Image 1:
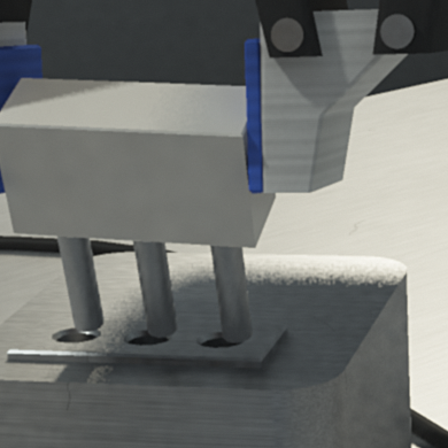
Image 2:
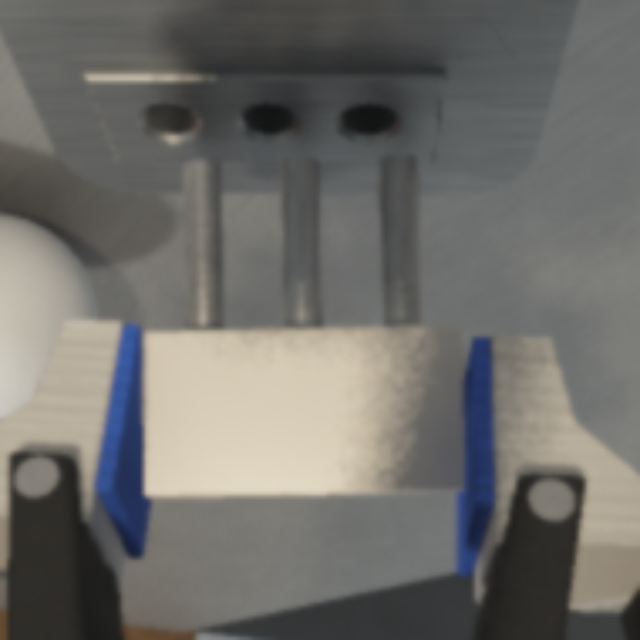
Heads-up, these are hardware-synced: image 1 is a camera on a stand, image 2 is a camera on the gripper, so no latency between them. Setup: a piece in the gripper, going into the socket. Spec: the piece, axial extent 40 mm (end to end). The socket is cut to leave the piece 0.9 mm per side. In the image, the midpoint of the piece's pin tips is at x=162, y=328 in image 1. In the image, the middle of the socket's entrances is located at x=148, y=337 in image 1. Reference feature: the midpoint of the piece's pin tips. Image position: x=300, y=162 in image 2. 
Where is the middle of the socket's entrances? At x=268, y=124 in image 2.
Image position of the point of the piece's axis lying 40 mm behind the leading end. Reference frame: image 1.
x=127, y=106
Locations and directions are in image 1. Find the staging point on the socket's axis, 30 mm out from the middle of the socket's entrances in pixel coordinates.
x=134, y=150
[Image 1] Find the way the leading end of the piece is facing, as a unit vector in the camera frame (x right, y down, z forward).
[0.11, 0.78, 0.61]
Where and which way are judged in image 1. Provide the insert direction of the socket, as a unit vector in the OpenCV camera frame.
[0.06, 0.95, 0.31]
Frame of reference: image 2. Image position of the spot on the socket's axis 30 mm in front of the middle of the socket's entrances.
x=255, y=352
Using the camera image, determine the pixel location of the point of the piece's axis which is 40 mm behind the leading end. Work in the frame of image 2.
x=306, y=489
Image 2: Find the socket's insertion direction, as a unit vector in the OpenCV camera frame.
[0.04, -0.93, 0.36]
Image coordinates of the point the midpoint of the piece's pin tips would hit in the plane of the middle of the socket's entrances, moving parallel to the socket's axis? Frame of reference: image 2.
x=301, y=142
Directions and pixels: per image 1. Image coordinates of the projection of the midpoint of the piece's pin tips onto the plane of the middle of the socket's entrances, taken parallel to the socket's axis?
x=163, y=345
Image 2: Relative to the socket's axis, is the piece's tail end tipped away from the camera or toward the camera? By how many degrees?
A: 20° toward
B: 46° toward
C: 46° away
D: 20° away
D
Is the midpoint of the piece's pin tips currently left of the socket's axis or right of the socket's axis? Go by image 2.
Right
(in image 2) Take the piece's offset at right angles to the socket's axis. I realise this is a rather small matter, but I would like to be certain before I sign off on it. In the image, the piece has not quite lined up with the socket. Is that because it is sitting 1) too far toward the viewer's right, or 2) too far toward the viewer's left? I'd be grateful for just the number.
1
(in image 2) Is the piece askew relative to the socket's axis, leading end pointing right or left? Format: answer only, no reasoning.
Left
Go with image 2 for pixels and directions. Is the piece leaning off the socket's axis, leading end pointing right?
No
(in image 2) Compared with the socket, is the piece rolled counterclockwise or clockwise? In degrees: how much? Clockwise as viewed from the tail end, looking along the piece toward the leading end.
Clockwise, 1°
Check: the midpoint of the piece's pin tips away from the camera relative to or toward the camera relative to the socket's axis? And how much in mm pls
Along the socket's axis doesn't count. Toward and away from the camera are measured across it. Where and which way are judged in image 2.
Away, 3 mm
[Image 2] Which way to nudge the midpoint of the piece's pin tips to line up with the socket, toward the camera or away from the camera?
Toward
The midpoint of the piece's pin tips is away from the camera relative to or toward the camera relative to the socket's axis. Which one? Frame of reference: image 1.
Toward
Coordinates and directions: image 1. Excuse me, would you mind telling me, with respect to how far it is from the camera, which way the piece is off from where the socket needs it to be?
Too near the camera
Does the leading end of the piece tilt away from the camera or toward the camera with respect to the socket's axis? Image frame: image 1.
Away
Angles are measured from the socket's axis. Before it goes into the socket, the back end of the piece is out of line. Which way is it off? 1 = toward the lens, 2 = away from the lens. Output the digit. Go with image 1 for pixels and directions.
1
